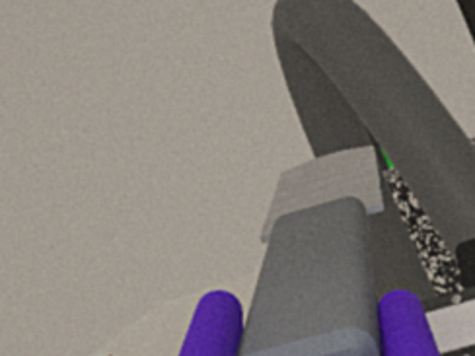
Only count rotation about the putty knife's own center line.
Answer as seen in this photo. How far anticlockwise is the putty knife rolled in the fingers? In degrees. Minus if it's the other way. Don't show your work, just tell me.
+17
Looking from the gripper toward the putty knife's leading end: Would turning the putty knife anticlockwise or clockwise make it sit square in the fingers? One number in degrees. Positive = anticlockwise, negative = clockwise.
-17
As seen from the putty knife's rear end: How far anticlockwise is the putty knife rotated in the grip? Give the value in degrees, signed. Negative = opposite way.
+17
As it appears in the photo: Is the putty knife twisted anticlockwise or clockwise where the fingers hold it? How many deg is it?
17° anticlockwise
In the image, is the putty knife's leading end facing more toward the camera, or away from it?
away
